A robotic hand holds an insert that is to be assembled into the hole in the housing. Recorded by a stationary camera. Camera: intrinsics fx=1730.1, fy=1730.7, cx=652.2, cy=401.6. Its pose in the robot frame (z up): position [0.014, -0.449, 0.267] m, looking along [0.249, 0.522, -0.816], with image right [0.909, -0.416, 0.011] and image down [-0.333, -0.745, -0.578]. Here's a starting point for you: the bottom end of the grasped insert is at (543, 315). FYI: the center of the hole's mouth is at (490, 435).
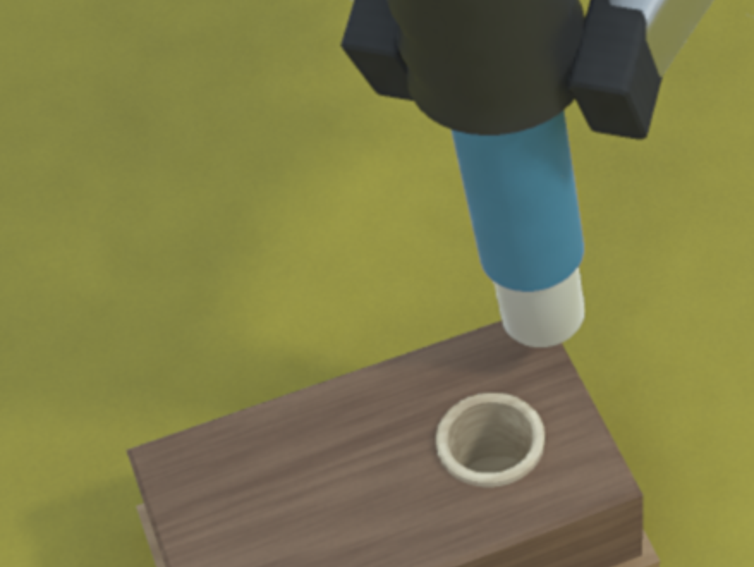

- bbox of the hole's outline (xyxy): [446, 400, 533, 471]
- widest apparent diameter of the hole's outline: 87 px
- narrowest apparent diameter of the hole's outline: 71 px
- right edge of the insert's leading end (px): (582, 310)
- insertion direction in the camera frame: [-0.01, 0.58, 0.82]
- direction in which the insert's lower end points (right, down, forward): [0.06, 0.57, 0.82]
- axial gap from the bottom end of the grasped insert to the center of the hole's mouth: 8.1 mm
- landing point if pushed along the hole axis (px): (545, 344)

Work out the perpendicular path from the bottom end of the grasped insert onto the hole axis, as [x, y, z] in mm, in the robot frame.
[-15.6, -13.8, 0.0]

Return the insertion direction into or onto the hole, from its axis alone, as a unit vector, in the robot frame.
[0.00, 0.00, -1.00]

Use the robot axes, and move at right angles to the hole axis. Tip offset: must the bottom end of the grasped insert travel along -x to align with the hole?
yes

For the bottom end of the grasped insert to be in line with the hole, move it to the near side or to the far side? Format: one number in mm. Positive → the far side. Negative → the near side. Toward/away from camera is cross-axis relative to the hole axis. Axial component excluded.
-17.9

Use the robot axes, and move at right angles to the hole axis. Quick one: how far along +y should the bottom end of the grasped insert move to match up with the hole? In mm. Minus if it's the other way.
-13.8

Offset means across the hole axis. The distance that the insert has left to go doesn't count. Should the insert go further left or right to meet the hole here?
left

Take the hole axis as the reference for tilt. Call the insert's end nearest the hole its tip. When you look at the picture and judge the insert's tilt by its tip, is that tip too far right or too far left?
The tip is too far right.

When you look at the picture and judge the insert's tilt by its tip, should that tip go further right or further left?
The tip should go further left.
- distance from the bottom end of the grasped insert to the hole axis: 20.8 mm
